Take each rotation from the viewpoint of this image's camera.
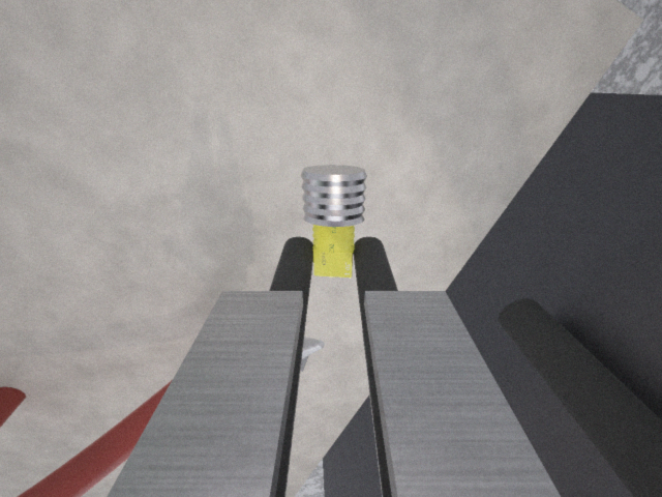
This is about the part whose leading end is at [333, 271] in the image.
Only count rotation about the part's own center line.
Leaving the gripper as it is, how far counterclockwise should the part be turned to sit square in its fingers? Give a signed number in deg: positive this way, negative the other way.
5
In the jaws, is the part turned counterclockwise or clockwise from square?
Clockwise
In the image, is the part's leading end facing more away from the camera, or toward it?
Away
